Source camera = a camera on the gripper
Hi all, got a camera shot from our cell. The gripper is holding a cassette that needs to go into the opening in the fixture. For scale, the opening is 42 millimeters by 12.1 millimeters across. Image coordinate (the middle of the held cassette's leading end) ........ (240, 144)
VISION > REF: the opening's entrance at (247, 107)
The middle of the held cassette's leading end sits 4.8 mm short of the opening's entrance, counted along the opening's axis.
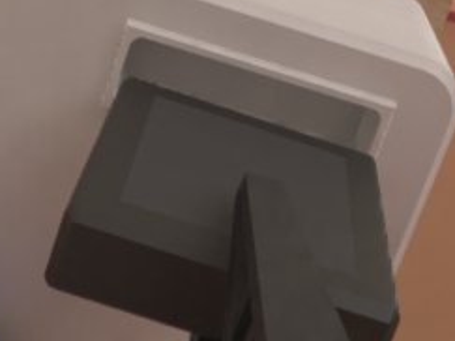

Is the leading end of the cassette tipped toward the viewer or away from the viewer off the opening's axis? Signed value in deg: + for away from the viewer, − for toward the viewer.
1
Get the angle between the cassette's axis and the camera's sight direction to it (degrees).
26
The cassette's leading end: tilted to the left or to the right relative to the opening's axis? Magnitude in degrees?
2° right
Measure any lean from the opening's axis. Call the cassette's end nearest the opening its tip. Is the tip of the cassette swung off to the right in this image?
Yes.
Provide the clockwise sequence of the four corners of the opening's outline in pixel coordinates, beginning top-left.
(132, 34), (384, 112), (359, 178), (111, 102)
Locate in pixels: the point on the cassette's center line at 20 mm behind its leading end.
(232, 210)
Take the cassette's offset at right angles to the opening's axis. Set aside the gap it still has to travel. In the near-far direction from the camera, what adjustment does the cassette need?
Move it nearer the camera.
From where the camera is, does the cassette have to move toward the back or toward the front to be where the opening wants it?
front
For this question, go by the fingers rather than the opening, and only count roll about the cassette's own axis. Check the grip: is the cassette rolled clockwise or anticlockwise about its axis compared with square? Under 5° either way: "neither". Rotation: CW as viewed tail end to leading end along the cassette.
neither
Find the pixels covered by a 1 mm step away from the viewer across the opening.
5.8
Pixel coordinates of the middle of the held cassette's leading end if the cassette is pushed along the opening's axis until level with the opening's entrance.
(241, 130)
